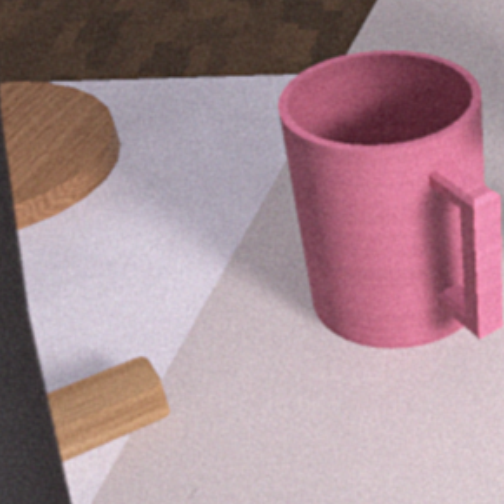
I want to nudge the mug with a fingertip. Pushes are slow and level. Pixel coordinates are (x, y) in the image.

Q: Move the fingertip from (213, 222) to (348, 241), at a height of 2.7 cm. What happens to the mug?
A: It slides along with almost no turn.
